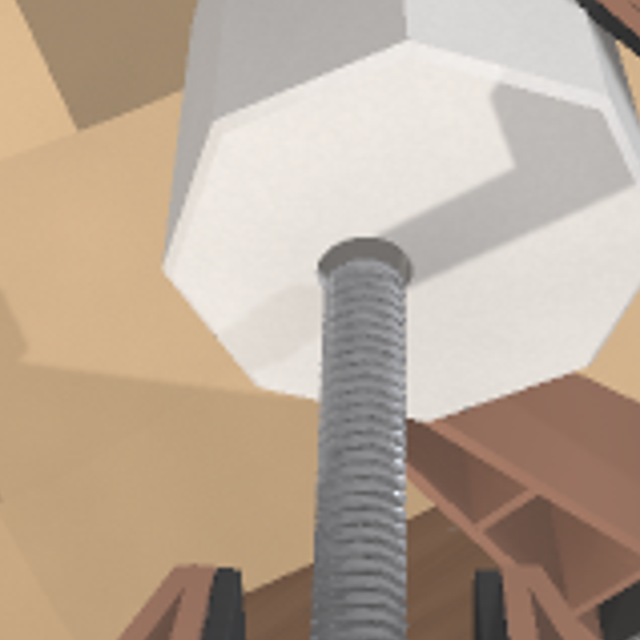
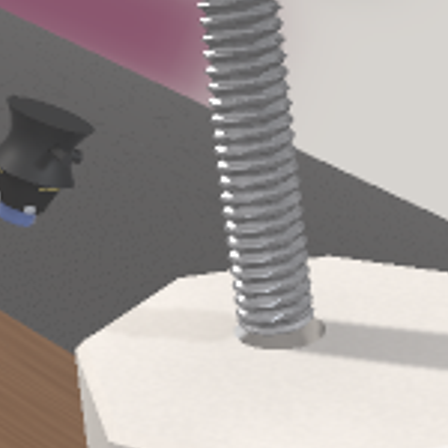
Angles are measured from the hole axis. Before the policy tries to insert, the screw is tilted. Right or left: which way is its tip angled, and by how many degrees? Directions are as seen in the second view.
Right, 4.5 degrees
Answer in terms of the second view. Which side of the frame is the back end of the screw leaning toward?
Left
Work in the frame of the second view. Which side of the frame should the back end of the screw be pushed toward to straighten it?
Right
